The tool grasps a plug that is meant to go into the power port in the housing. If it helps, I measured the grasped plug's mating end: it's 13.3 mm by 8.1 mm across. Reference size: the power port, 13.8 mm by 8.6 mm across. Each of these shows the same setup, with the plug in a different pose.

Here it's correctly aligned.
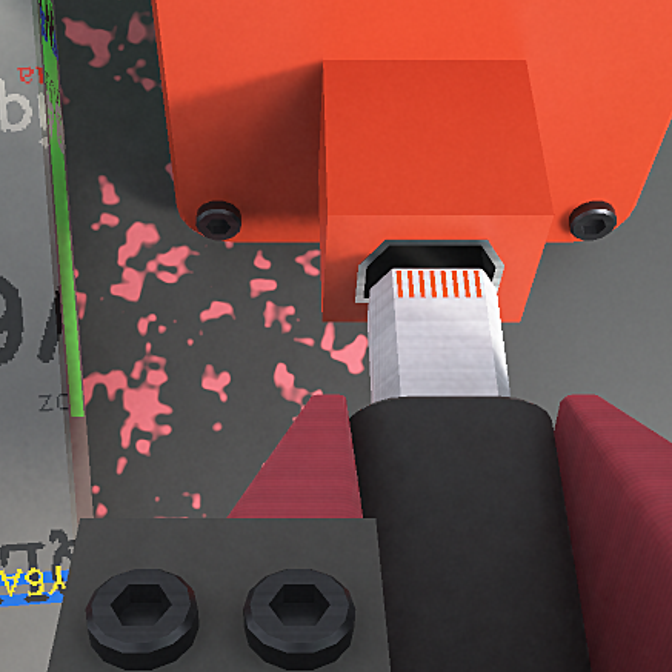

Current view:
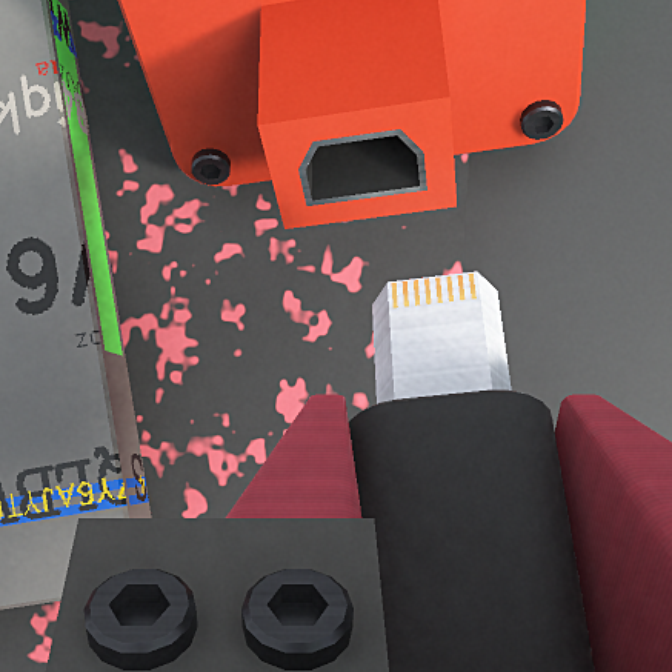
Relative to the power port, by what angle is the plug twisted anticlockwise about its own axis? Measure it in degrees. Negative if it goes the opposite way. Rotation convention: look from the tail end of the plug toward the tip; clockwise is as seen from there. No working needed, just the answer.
0
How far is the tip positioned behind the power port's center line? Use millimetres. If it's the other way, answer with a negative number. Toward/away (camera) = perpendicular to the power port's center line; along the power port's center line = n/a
-3
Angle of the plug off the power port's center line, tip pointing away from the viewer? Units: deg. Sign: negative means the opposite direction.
+2
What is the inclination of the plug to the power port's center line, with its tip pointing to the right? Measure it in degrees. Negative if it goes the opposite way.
0
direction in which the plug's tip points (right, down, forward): [0.01, -0.82, 0.57]

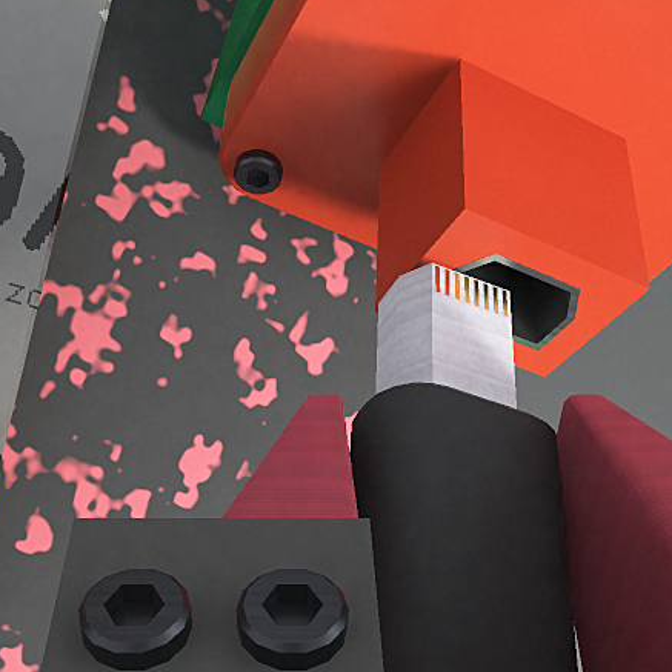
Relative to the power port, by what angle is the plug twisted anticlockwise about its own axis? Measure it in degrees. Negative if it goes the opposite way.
+3
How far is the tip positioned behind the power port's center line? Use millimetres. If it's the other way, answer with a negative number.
-1
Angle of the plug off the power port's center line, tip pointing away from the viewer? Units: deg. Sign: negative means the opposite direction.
0
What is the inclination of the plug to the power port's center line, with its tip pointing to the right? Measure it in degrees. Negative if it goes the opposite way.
0
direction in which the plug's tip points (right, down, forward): [0.07, -0.83, 0.55]

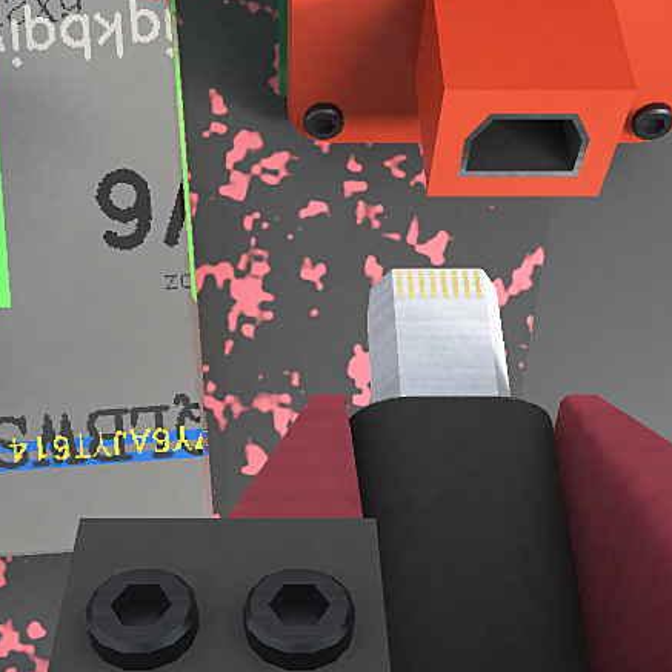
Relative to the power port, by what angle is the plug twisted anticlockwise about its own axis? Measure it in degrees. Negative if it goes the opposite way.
0
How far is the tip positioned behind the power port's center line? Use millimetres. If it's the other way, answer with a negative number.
-10
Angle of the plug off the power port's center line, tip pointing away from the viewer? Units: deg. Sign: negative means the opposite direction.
0
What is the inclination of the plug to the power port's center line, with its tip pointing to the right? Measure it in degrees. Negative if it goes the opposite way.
0
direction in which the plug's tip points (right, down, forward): [0.00, -0.86, 0.51]

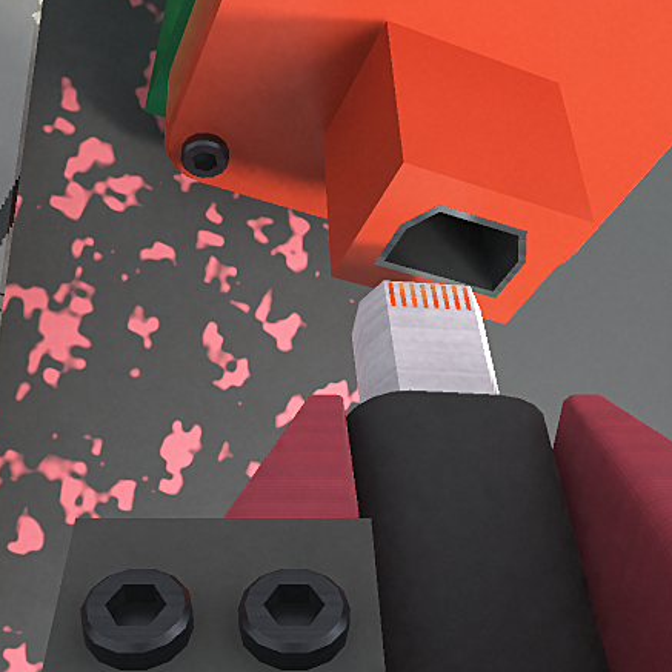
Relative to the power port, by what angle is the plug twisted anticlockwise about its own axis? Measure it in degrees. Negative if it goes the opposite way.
+15
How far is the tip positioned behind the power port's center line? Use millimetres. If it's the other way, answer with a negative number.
+2
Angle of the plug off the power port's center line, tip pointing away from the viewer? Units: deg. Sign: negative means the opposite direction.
+4
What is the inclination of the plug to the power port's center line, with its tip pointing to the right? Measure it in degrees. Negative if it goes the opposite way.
-2
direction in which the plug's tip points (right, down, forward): [-0.04, -0.78, 0.62]

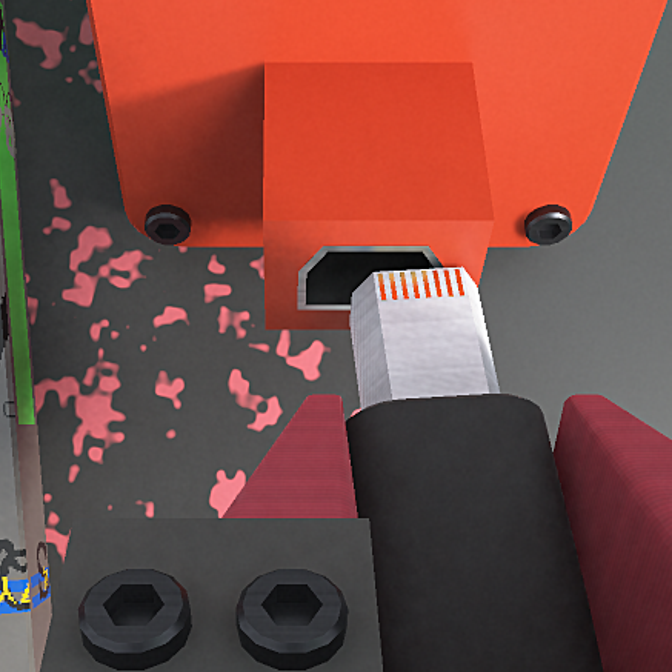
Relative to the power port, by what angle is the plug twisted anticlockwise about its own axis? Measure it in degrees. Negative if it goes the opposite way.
0
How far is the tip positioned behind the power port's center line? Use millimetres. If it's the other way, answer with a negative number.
+2
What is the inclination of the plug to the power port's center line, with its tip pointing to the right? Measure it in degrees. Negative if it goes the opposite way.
-4
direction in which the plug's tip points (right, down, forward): [-0.07, -0.85, 0.51]

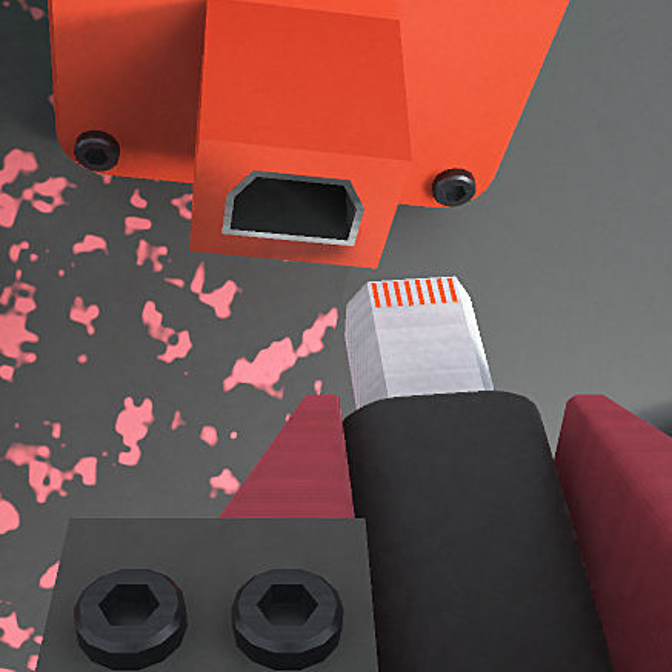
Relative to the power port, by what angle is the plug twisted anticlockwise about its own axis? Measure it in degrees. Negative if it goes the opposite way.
+8
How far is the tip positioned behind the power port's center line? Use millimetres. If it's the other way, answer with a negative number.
+2
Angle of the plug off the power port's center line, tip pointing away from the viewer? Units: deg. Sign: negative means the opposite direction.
+5
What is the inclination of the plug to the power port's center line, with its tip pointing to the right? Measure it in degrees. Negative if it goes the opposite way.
-5
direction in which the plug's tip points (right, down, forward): [-0.08, -0.80, 0.59]

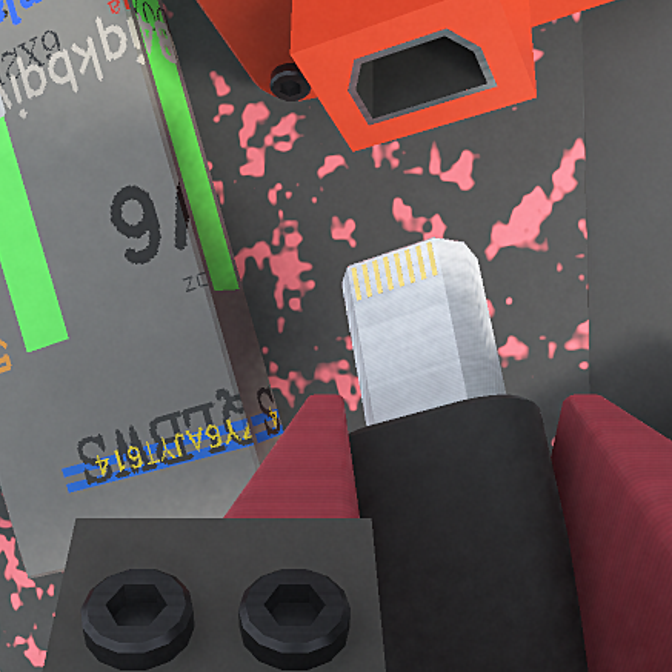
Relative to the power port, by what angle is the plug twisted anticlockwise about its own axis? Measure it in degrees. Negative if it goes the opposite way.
0
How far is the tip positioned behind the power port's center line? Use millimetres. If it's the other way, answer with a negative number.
0
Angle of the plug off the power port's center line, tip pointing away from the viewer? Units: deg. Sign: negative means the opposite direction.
-10
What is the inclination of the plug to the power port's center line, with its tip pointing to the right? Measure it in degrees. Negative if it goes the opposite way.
-9
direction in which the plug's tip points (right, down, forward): [-0.15, -0.96, 0.26]
